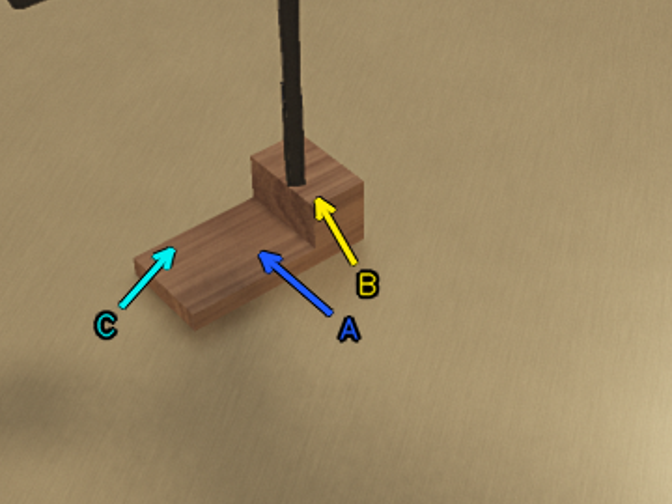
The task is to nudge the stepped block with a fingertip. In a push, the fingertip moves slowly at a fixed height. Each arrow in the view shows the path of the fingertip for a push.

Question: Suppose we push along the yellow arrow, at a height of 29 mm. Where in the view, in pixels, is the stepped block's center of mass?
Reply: [274, 223]

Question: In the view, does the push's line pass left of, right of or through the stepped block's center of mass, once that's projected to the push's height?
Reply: Right of it

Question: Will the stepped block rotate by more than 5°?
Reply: Yes
